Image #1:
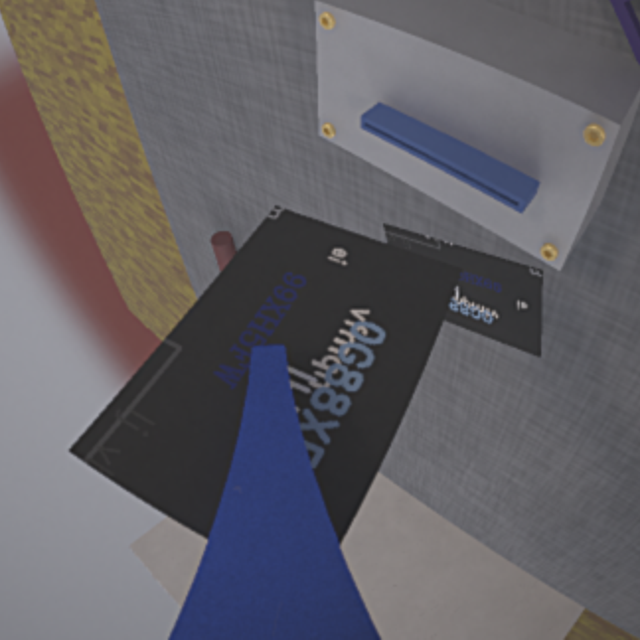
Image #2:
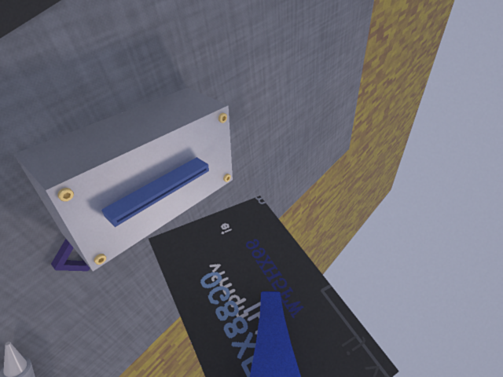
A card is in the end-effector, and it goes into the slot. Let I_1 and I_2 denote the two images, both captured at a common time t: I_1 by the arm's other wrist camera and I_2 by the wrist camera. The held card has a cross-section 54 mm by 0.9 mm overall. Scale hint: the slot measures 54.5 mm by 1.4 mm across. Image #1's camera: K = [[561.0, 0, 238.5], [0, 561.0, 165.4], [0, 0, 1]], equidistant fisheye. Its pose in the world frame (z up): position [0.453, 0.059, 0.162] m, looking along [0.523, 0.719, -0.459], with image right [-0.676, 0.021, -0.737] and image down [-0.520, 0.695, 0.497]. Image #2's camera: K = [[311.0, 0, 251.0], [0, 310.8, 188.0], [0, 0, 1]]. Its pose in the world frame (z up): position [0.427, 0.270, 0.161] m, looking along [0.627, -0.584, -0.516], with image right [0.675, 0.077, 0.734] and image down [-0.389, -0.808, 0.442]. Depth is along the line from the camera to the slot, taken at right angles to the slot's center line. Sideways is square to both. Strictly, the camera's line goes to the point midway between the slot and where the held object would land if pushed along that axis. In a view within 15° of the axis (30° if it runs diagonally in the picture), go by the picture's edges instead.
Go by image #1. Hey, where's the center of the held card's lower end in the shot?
(366, 236)
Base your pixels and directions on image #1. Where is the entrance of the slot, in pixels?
(437, 161)
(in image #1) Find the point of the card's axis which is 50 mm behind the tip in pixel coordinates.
(276, 382)
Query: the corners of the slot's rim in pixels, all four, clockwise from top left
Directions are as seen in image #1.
(367, 123), (516, 201), (515, 205), (366, 127)
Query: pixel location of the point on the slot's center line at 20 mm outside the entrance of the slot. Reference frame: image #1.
(398, 198)
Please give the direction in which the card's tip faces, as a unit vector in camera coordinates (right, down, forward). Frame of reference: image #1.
[0.51, -0.53, 0.68]
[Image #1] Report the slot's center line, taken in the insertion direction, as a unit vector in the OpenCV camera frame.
[0.74, -0.50, 0.46]
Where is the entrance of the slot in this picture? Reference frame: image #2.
(165, 192)
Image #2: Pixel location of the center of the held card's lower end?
(208, 215)
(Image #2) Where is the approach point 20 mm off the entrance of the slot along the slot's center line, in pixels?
(190, 211)
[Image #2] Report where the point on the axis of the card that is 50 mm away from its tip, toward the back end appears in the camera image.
(267, 313)
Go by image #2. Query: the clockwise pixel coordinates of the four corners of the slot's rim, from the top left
(118, 219), (205, 168), (205, 170), (119, 221)
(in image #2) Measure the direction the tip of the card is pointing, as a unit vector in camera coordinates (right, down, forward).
[-0.50, -0.64, 0.59]
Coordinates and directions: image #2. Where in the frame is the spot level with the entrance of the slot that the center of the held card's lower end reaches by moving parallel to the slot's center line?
(165, 184)
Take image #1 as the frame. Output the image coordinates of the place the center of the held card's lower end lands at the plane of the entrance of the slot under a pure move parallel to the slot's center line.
(433, 174)
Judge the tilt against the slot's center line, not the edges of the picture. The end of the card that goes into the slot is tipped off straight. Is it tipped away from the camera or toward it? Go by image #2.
away
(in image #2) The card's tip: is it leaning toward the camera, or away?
away
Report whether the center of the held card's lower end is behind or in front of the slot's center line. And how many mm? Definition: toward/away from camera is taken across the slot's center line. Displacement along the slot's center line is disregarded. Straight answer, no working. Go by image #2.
in front, 4.4 mm
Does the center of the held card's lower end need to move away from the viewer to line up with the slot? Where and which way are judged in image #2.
yes
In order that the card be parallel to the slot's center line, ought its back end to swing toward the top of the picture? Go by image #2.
yes
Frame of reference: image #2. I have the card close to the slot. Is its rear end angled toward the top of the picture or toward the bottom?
Bottom
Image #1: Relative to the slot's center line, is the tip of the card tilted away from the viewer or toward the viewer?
away
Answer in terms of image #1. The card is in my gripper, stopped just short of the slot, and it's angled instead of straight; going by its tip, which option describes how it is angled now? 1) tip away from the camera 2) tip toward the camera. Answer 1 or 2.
1
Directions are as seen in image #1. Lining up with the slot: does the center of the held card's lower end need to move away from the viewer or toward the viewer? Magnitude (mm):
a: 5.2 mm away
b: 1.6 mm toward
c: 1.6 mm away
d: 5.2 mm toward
d
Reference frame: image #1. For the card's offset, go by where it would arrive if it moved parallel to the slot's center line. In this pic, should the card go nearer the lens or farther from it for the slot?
Nearer
